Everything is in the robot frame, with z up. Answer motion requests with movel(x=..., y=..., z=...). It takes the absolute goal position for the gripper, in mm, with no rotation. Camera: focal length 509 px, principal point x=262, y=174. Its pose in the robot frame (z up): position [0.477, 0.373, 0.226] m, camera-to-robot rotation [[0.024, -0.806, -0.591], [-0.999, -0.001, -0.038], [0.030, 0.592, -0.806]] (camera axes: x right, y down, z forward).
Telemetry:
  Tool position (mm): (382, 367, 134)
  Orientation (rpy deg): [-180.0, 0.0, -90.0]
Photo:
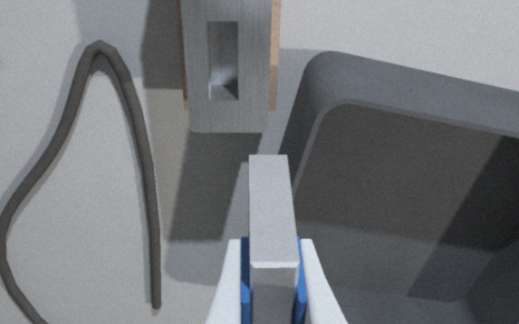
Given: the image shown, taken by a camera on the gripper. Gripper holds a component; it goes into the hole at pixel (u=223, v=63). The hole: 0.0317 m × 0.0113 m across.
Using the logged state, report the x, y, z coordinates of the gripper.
(382, 367, 134)
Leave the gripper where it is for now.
movel(x=382, y=367, z=134)
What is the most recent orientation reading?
[-180.0, 0.0, -90.0]
